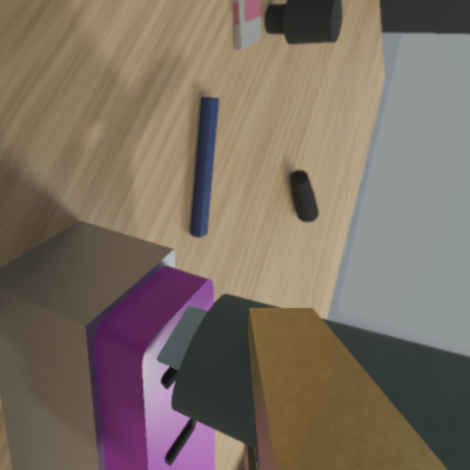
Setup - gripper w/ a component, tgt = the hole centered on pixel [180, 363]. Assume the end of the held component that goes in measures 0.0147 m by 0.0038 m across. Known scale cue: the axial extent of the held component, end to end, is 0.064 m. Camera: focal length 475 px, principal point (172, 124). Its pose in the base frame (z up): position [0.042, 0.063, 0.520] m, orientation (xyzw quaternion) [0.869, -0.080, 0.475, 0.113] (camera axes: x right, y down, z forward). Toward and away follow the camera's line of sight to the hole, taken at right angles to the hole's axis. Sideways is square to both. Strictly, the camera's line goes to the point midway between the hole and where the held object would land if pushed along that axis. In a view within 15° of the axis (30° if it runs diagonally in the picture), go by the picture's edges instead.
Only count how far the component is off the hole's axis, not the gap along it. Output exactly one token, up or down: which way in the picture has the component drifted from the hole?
up

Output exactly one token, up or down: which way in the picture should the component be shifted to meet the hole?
down

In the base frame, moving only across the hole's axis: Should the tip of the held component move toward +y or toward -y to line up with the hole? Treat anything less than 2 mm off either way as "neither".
-y

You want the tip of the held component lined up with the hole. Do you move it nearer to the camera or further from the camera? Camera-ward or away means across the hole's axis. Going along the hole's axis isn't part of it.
further

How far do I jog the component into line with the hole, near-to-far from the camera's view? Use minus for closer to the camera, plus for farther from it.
+13.0 mm

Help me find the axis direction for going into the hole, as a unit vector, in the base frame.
[0.00, 0.00, -1.00]

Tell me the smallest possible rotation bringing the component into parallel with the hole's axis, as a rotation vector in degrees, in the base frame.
[2, -2, 0]

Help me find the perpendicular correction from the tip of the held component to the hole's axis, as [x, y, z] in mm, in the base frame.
[5.7, -12.5, 0.0]

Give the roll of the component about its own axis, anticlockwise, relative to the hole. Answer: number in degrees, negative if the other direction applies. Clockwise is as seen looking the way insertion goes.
14

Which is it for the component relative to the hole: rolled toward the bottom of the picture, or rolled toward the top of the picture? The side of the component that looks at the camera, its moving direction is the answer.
down

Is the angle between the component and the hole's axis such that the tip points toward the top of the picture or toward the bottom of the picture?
down
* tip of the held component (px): (174, 336)
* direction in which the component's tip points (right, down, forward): [-0.86, -0.07, 0.51]
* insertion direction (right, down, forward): [-0.84, -0.12, 0.52]
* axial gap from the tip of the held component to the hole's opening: 2.3 mm
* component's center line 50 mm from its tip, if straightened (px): (441, 448)
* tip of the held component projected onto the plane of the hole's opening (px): (165, 332)
